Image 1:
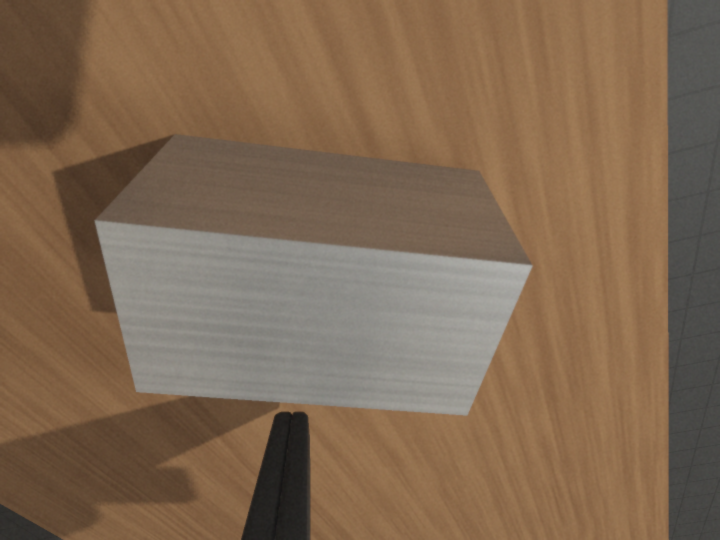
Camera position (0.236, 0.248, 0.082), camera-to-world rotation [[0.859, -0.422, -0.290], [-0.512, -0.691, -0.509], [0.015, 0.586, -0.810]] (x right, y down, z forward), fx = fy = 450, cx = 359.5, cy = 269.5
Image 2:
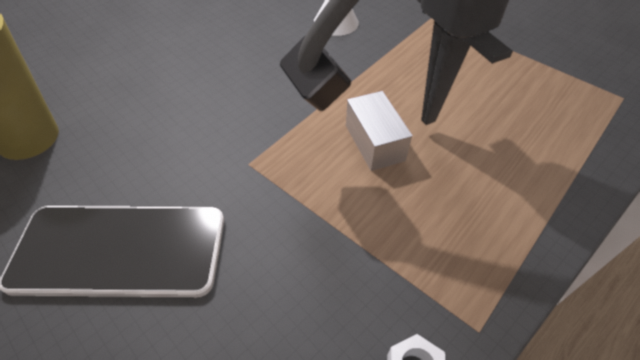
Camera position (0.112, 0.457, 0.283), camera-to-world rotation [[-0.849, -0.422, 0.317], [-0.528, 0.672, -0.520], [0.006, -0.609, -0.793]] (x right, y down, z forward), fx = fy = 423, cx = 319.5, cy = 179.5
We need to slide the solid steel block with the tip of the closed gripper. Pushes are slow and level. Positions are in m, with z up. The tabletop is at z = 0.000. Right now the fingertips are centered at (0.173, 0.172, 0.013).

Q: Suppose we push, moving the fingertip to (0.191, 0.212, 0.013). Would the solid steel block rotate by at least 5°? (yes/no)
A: yes
